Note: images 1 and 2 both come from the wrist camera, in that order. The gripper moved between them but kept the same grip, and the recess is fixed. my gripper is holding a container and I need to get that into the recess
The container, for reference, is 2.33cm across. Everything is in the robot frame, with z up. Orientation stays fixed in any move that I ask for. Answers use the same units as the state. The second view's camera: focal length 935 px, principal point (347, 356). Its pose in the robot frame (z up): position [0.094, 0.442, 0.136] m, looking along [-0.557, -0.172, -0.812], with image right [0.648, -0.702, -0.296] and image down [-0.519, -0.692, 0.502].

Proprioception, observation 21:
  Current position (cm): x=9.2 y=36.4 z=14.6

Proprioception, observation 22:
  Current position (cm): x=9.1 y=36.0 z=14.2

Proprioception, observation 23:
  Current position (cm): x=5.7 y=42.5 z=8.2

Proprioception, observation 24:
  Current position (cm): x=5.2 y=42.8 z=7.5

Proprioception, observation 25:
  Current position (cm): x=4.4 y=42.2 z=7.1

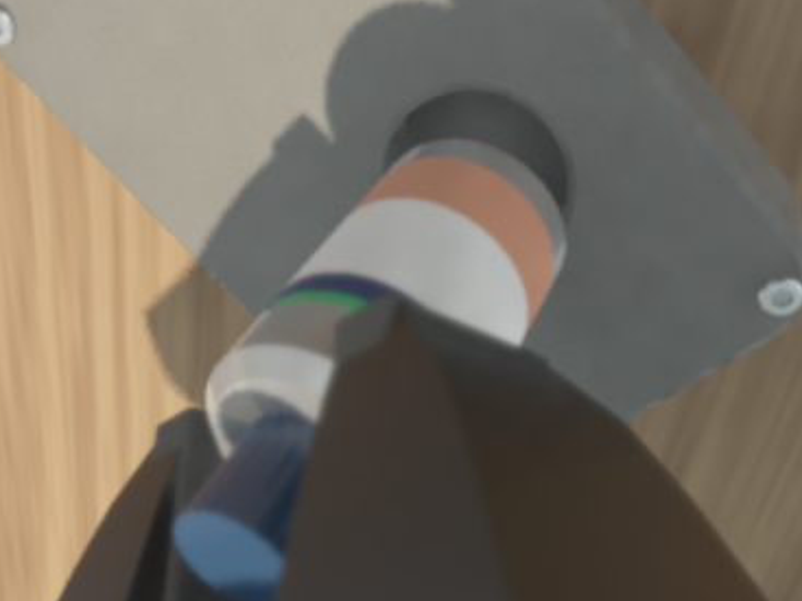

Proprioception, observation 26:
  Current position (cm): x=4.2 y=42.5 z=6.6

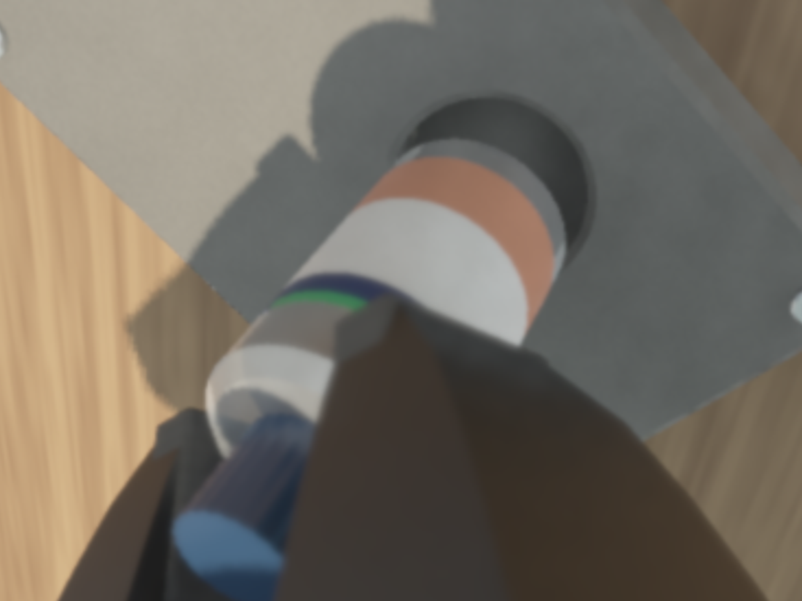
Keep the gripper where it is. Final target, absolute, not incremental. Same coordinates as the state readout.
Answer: x=4.2 y=42.5 z=6.6
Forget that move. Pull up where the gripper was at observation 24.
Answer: x=5.2 y=42.8 z=7.5
